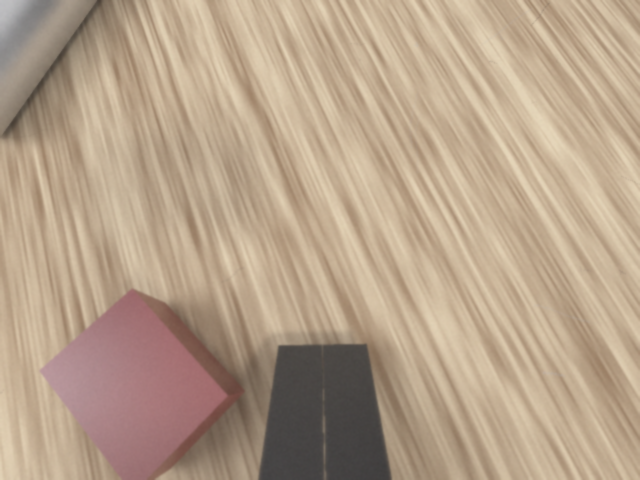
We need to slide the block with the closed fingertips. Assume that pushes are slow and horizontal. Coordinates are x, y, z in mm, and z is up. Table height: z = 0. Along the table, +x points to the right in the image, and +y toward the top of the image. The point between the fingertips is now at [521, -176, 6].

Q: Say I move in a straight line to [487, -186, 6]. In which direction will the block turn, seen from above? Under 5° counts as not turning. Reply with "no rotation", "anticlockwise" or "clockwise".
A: clockwise

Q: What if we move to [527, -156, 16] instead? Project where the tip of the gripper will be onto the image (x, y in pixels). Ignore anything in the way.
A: [342, 282]
